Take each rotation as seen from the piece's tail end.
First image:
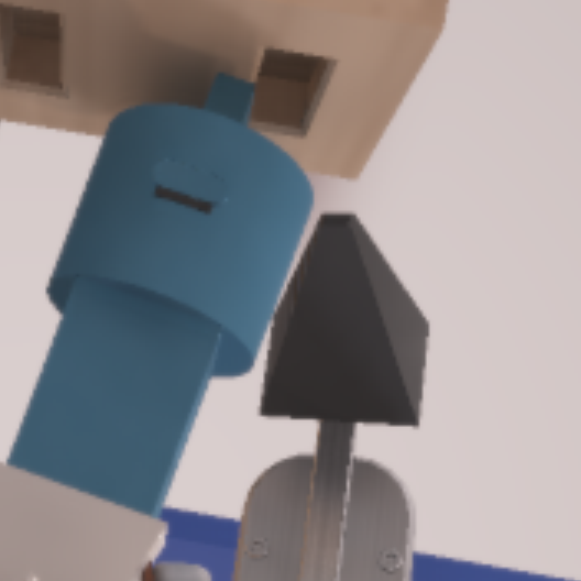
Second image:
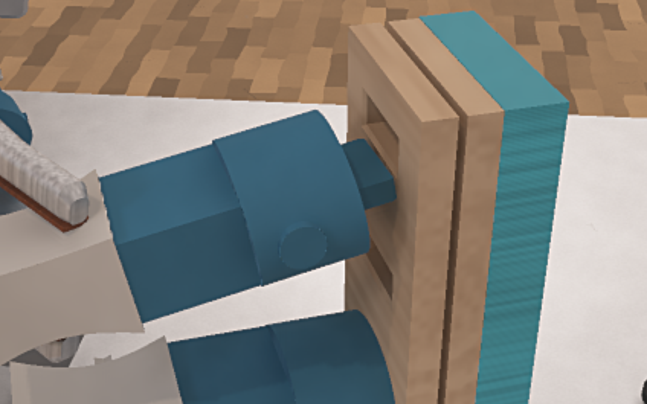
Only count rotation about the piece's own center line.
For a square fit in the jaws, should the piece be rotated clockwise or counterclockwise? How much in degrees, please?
5° clockwise
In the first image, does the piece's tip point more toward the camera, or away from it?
away
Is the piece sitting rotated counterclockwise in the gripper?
yes
